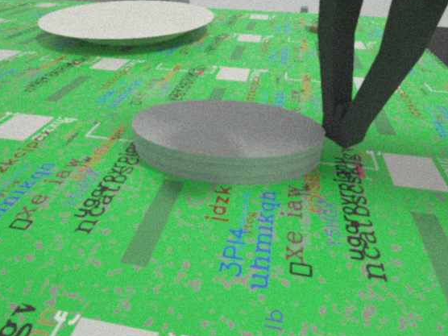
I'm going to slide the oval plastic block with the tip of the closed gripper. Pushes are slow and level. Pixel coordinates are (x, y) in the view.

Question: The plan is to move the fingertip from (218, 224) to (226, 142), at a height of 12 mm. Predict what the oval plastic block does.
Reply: It slides along with almost no turn.

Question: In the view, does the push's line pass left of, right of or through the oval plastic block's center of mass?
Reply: Through it
